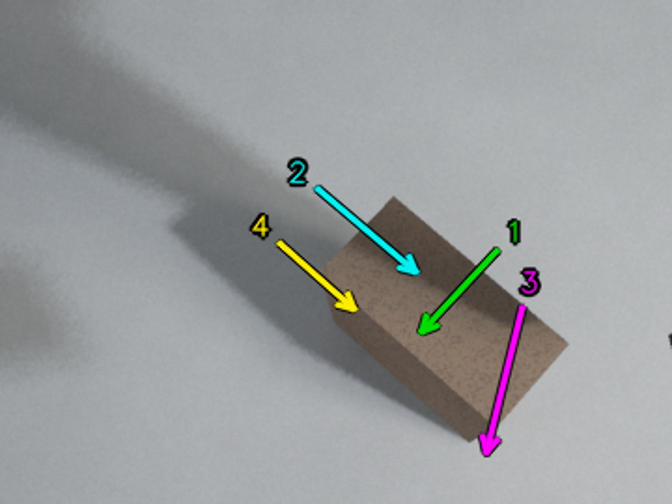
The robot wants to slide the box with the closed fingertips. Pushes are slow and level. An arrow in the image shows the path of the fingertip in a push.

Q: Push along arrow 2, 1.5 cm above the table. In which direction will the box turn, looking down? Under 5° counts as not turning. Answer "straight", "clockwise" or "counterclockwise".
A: clockwise
